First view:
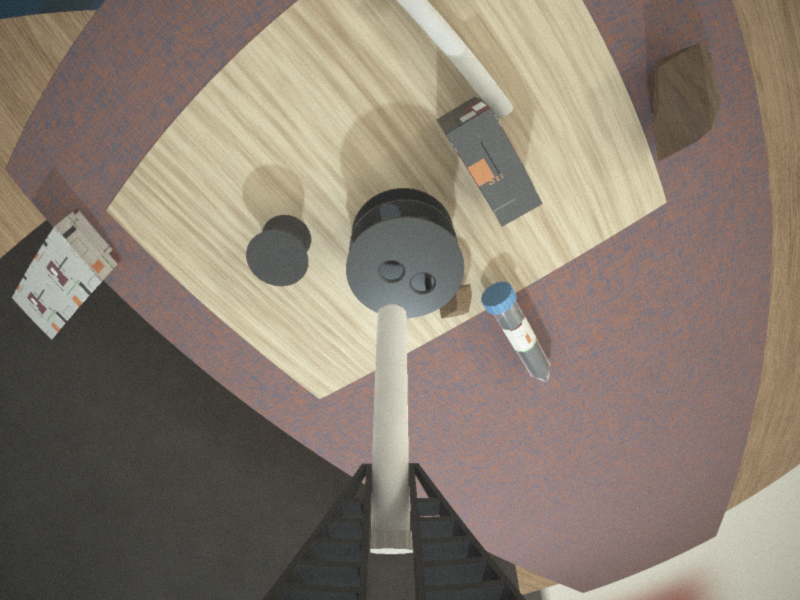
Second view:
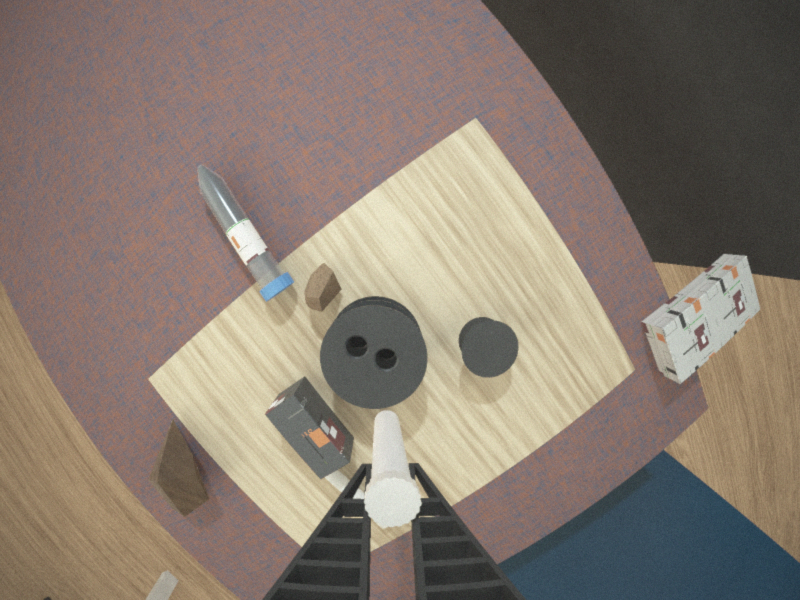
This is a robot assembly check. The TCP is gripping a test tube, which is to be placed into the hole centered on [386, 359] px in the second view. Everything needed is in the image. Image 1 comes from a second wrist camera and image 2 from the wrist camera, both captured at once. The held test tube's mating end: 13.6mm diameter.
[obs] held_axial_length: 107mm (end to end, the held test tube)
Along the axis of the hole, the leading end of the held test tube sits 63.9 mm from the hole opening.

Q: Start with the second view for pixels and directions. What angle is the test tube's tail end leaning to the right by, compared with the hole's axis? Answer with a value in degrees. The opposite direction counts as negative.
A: 1
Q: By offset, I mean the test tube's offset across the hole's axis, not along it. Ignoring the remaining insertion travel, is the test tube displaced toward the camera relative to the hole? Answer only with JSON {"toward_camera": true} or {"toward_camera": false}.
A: {"toward_camera": false}
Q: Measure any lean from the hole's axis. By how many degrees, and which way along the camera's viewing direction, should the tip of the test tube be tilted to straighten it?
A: 12° toward the camera
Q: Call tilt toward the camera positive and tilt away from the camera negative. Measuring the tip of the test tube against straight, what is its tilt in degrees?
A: -12°
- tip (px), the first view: (391, 312)
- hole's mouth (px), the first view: (391, 271)
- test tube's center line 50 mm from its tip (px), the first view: (390, 407)
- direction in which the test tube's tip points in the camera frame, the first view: [0.00, -0.74, 0.67]
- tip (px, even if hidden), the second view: (386, 421)
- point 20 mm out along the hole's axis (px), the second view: (385, 368)
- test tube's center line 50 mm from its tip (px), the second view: (388, 448)
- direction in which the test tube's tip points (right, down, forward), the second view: [-0.05, 0.07, 1.00]
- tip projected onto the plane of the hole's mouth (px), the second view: (386, 383)
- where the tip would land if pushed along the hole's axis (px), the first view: (390, 247)
